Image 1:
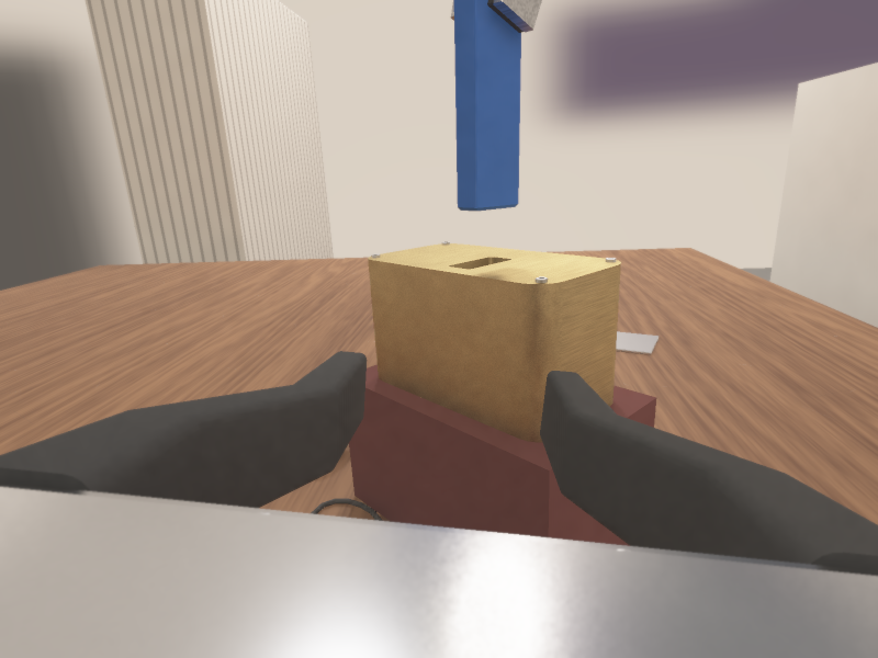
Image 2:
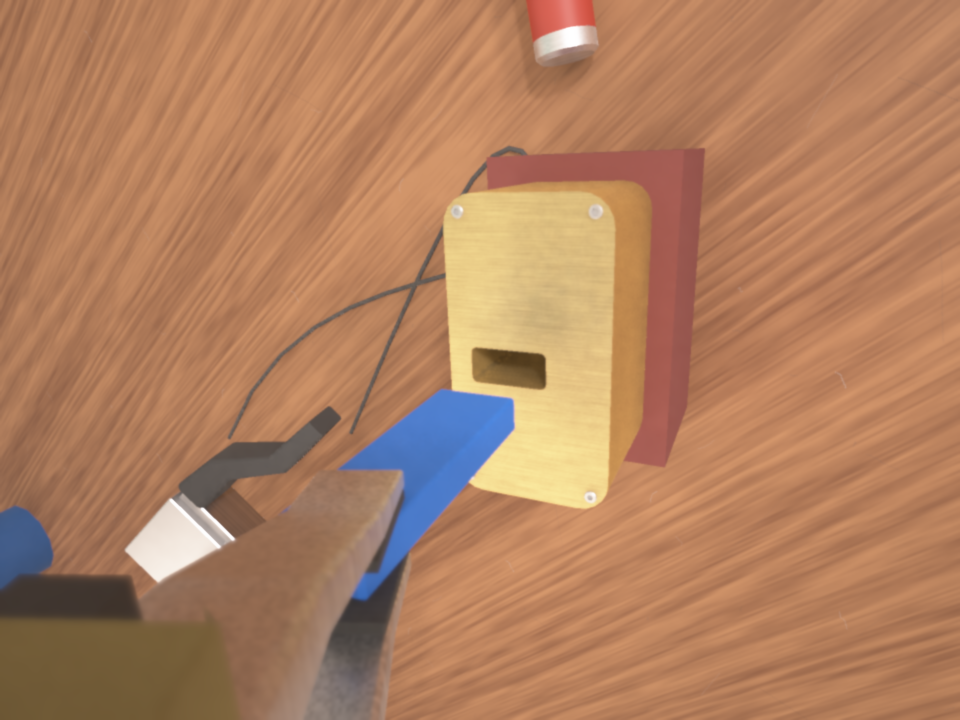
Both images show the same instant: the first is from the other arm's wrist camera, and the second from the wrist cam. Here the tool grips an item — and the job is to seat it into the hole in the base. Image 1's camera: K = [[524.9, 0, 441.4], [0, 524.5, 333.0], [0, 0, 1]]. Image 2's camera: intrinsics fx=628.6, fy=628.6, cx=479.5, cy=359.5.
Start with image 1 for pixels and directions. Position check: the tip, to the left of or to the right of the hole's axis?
Right
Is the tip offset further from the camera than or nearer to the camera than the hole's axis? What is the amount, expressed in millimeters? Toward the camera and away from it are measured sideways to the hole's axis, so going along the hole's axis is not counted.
4.7 mm nearer
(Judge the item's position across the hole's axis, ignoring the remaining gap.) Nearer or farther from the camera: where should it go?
farther
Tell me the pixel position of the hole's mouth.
[480, 262]
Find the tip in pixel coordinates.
[488, 208]
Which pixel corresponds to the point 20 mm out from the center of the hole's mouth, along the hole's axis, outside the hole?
[479, 211]
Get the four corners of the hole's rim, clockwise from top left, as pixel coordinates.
[446, 266], [491, 256], [513, 259], [469, 269]
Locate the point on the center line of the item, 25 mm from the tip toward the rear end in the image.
[488, 138]
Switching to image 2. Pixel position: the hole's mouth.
[508, 368]
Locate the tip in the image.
[477, 408]
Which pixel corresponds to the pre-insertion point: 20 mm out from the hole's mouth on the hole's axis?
[482, 389]
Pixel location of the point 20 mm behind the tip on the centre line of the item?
[448, 436]
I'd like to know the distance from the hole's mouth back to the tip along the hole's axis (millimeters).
21.3
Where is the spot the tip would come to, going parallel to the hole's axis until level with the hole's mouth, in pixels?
[505, 384]
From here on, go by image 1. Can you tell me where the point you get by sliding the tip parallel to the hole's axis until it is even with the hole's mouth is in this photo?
[489, 264]
